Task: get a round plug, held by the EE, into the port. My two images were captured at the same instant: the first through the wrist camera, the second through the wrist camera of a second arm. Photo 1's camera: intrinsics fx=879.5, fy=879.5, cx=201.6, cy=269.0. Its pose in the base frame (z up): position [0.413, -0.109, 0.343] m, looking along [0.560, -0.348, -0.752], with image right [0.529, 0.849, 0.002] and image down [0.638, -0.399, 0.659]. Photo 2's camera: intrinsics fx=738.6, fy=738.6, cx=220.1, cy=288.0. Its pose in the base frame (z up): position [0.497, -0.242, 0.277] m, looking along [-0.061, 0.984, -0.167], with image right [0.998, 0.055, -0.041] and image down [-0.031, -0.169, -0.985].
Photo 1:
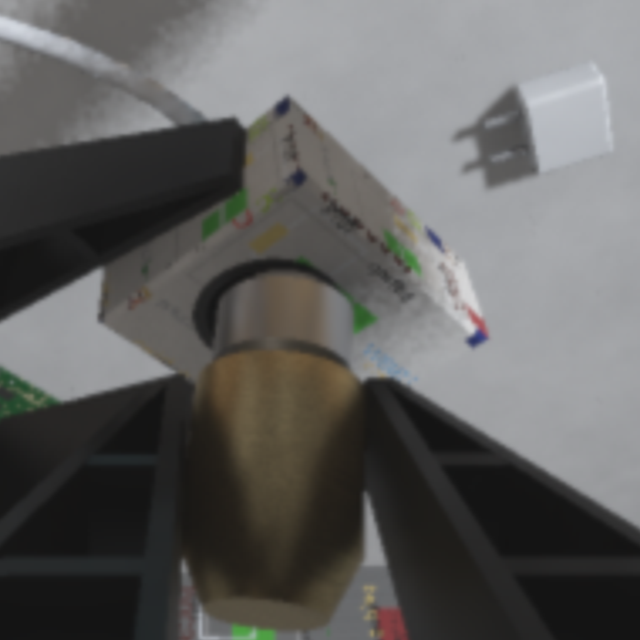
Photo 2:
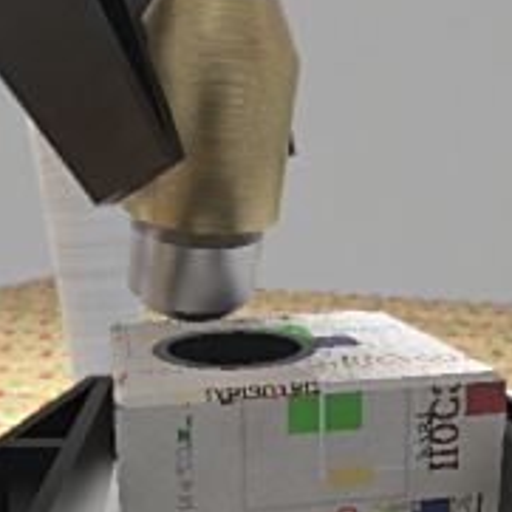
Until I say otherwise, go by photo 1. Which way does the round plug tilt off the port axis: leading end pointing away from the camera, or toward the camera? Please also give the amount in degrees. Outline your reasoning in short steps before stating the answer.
If it were straight, the round plug would be seen about 44° from end-on
It's seen about 58° from end-on
Its back end leans 58 - 44 = 14° away from the camera, so its leading end points toward the camera
=> 14 degrees toward
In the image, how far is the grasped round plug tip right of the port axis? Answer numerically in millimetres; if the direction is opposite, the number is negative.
+2.8
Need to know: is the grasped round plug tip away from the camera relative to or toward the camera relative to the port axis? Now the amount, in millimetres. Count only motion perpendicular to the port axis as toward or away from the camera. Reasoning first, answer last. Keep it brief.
Photo 1: leading end at (286, 296), port at (268, 315)
Photo 2: leading end at (189, 302), port at (234, 347)
Let g be the gap along the axis, d the offset away from photo 1's camera, and s the offset to the right in photo 1
s ≈ 2.8 mm
In photo 1 it looks -2.2 mm out along the axis: 0.71 g + 0.7 d - 0.01 s = -2.2
In photo 2 it looks 6.3 mm out along the axis: 0.97 g - 0.11 d + 0.22 s = 6.3
Solving: g = 4.9 mm, d = -8.1 mm
=> 8.1 mm toward
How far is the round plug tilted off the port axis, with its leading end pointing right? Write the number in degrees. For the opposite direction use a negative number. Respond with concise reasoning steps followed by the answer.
Leading end at (286, 296)
30 mm back along its center line: (271, 518)
If it were straight, that would be at (310, 489)
The difference has a component of 42.2 px left
At about 9.05 px/mm, that's 42.2 / 9.05 = 4.7 mm
Its back end leans asin(4.7 / 30) = 9° that way, so its leading end points right
=> +9
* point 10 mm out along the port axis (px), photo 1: (273, 367)
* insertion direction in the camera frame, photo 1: [-0.01, -0.67, 0.74]
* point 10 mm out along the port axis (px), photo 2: (232, 272)
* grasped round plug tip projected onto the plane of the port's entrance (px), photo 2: (190, 337)
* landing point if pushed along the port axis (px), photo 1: (283, 271)
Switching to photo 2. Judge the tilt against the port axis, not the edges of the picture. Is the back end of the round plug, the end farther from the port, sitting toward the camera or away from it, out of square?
Toward the camera
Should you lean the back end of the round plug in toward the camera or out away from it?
away
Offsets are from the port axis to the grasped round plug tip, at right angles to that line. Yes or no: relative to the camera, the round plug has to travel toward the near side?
Yes
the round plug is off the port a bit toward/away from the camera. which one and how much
away, 6.3 mm
